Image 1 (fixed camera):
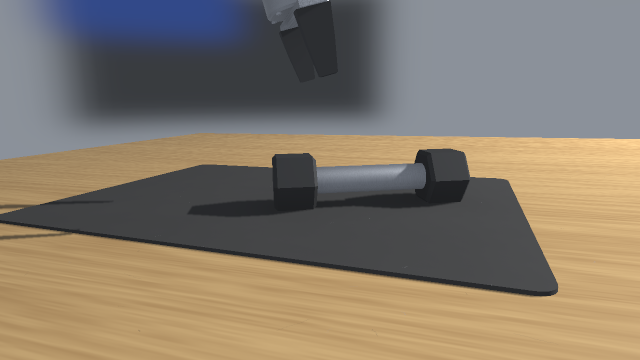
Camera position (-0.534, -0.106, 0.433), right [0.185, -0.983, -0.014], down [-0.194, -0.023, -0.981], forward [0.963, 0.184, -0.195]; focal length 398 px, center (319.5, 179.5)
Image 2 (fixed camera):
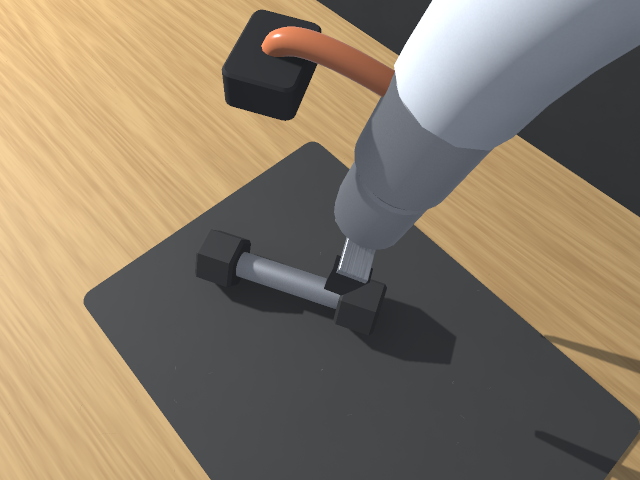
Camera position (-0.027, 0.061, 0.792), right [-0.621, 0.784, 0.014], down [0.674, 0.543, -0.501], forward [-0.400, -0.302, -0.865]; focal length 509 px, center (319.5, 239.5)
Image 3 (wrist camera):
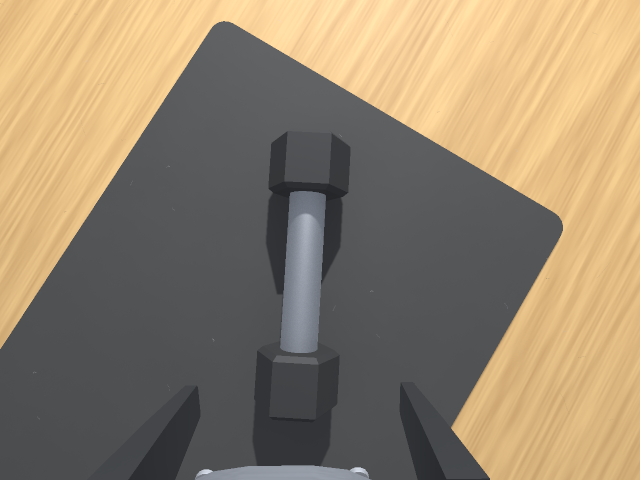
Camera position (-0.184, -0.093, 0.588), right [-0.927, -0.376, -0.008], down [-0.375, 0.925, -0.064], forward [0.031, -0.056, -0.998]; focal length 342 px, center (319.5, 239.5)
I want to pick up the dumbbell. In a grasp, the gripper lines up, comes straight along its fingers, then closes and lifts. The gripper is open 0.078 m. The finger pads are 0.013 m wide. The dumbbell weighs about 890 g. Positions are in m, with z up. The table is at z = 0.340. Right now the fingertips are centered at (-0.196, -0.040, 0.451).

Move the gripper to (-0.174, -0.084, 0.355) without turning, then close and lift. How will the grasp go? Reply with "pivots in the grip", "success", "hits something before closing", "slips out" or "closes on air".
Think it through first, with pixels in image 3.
Open fingertips: (247, 269) and (362, 267)
Their height above the table: 0.015 m
Way in: clear.
The fingers overlap it by 0.022 m from their tips.
Width at the pads: 0.024 m
Once gripped, the pads press on it head-on.
Weight: about 890 g
Center of mass: (303, 270)
The pads can hold that.
Answer: success

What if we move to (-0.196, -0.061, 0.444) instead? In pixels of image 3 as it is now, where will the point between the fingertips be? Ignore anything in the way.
(320, 342)

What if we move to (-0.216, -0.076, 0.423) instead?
(371, 320)

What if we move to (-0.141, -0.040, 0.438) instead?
(183, 336)

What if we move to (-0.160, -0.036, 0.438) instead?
(221, 362)

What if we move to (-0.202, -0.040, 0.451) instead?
(314, 405)

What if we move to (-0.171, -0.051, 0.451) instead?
(251, 346)

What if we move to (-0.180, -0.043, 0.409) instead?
(279, 349)

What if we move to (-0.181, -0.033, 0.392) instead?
(278, 357)
